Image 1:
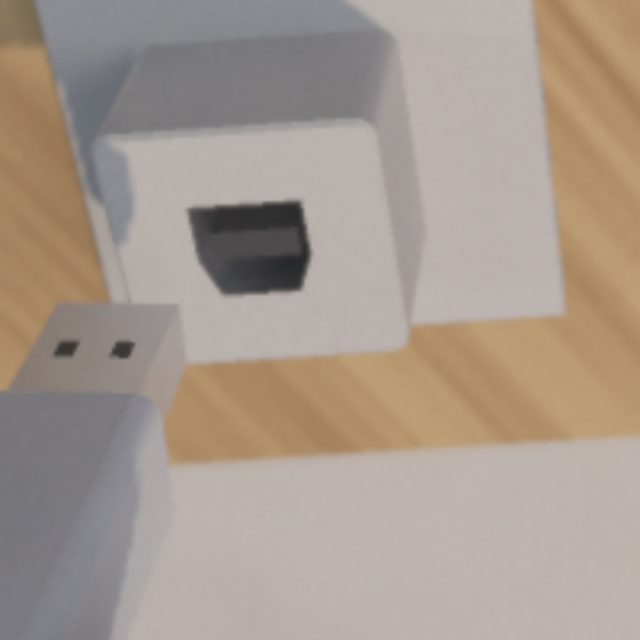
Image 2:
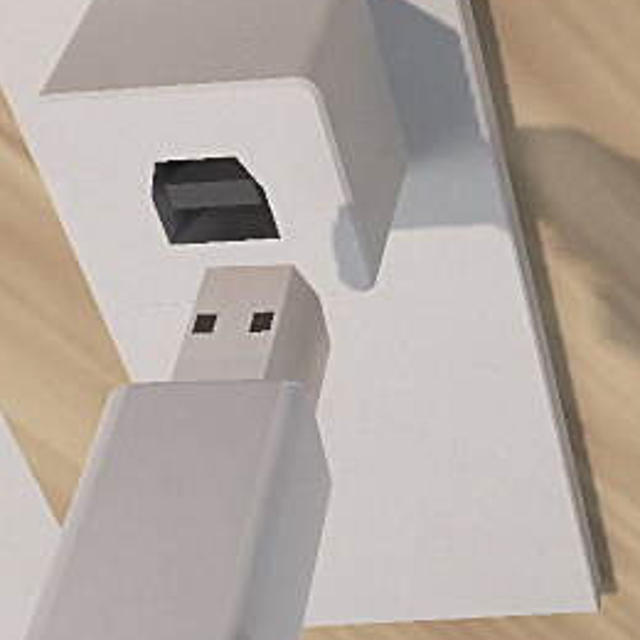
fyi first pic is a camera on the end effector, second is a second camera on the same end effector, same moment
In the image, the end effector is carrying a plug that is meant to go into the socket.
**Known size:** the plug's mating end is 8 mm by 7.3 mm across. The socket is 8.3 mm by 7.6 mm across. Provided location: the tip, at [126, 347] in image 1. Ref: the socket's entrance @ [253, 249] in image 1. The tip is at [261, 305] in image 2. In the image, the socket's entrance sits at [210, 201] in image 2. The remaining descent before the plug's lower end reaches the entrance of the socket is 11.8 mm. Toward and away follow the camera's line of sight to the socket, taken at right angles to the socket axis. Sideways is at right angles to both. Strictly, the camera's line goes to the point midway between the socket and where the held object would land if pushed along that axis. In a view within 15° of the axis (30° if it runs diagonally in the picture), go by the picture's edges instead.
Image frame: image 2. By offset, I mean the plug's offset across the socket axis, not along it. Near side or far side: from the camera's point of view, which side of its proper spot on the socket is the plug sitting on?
Near side
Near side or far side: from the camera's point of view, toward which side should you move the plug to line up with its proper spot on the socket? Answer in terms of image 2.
Far side
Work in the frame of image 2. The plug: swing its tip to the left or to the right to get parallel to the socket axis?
right
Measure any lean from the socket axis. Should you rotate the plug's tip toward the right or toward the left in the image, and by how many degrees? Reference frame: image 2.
Toward the right, 2°
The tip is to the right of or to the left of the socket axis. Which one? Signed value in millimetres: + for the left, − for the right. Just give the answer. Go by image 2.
-6
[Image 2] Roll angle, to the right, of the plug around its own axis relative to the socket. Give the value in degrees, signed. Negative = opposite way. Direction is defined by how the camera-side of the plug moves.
5
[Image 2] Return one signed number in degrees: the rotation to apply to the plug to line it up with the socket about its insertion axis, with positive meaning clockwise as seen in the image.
-5
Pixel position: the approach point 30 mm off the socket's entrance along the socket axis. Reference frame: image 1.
[164, 517]
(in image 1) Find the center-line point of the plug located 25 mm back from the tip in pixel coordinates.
[3, 600]
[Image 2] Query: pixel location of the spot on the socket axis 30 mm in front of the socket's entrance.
[84, 516]
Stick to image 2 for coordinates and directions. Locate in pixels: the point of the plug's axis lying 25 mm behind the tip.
[178, 606]
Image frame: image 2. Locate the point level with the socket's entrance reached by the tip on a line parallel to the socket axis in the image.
[298, 195]
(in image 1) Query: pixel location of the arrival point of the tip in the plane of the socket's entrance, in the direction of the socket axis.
[164, 255]
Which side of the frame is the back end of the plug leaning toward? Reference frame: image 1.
Left
